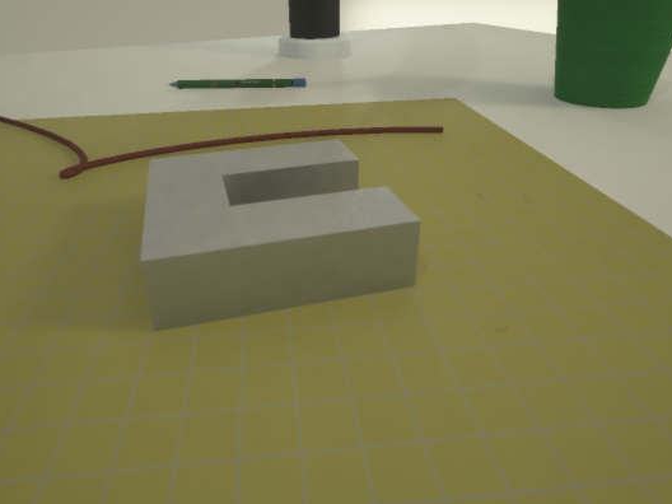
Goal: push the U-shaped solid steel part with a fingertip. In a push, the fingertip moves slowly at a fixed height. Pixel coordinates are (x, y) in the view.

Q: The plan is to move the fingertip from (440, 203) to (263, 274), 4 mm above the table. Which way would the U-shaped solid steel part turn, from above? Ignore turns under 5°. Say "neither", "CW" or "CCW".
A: CW
